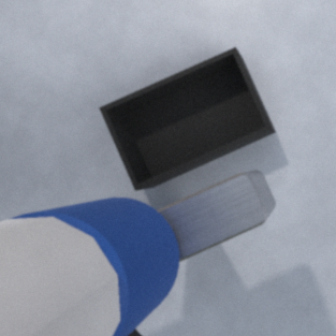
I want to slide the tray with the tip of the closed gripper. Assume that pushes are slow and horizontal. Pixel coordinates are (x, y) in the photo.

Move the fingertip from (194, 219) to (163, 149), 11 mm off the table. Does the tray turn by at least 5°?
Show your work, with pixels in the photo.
In the photo, it goes mostly up.
The center of mass is at (193, 121).
The push's line passes left of the center of mass.
Pushing up, left of the center of mass, turns it clockwise.
Answer: Yes.
